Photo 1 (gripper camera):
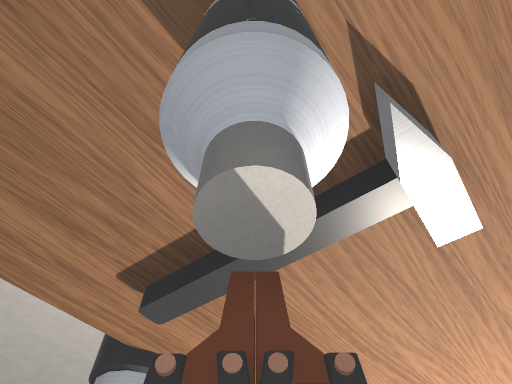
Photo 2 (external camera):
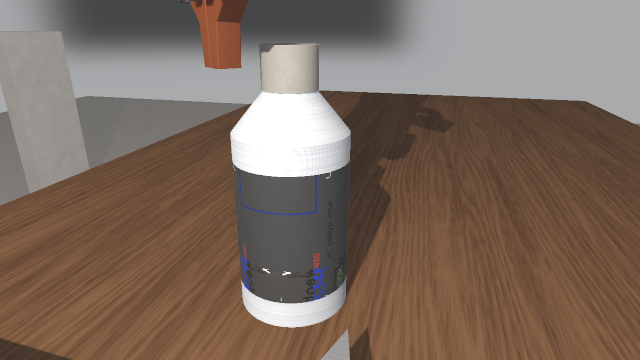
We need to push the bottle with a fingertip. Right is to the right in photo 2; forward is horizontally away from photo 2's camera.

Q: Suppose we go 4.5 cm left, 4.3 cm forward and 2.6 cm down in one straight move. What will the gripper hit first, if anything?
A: Nothing
